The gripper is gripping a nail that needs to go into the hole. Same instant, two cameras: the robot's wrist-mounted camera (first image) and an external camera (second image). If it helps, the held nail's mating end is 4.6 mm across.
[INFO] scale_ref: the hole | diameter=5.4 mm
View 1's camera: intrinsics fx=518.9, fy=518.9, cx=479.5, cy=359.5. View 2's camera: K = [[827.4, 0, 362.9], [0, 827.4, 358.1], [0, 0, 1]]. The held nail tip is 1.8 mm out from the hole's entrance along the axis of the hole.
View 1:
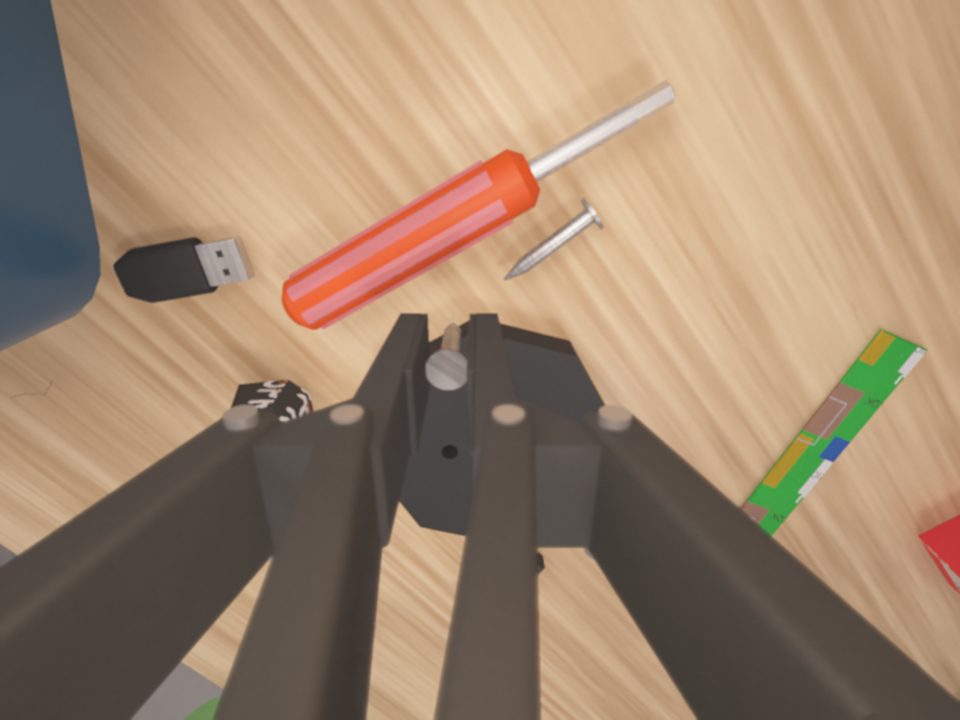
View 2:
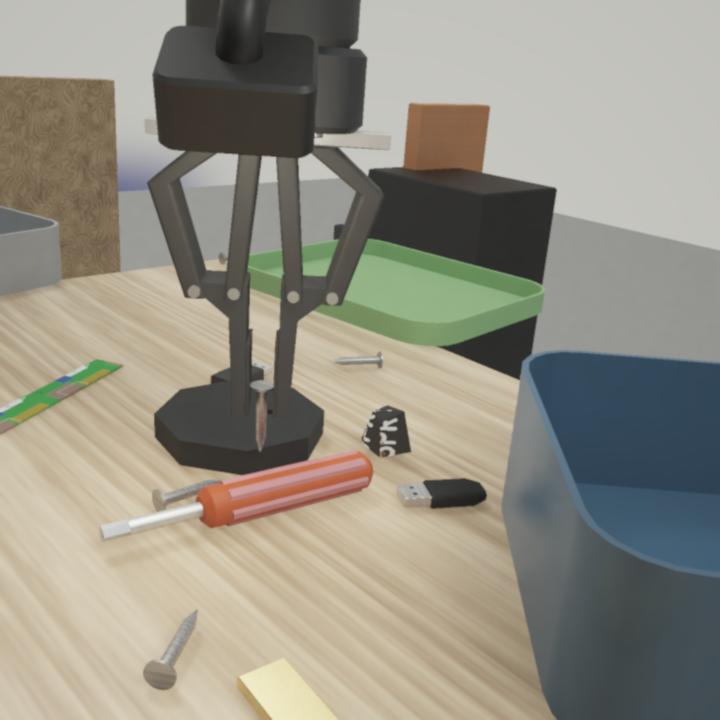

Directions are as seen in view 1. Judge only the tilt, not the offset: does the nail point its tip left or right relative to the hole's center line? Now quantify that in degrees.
0°

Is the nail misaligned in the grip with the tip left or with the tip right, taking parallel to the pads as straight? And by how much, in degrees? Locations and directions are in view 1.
0°

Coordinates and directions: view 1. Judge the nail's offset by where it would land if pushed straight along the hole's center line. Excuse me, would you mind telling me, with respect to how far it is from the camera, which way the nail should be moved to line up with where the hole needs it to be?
Farther from the camera

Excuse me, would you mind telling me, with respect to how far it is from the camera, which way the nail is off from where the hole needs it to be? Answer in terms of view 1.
Too near the camera
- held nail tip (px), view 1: (453,323)
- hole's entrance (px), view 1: (449,452)
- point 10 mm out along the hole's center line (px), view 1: (447,471)
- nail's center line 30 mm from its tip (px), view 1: (447,368)
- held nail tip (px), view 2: (260,451)
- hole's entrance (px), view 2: (269,411)
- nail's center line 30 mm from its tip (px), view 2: (262,386)
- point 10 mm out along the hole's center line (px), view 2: (270,392)
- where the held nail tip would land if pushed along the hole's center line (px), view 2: (260,454)
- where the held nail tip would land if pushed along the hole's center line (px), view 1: (454,321)
